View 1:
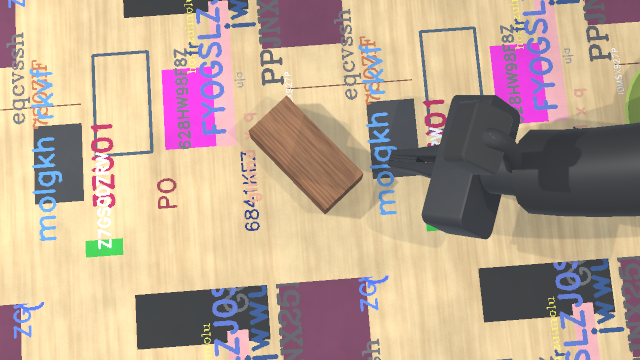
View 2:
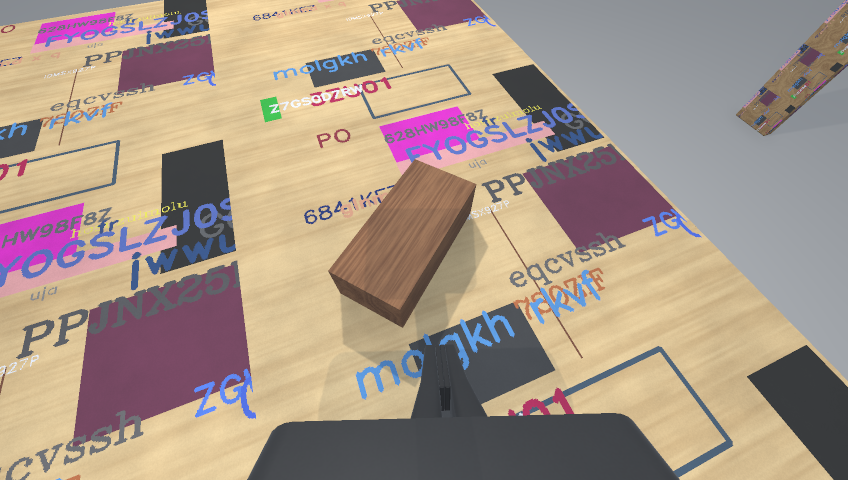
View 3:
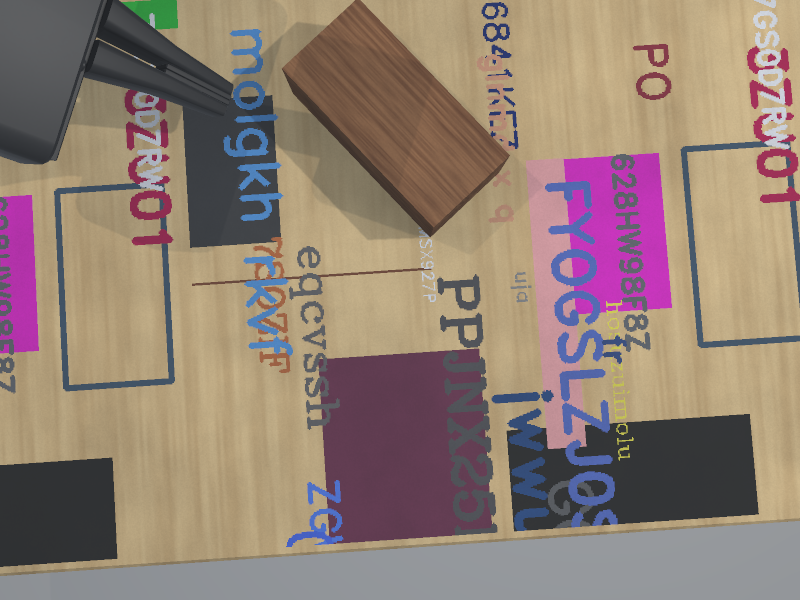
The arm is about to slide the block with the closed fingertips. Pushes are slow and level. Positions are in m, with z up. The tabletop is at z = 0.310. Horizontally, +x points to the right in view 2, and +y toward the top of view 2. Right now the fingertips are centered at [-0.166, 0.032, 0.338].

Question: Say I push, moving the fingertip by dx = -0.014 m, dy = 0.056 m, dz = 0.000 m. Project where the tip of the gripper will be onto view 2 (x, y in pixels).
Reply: [415, 259]

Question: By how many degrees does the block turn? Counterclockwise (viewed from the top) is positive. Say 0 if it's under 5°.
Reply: -15
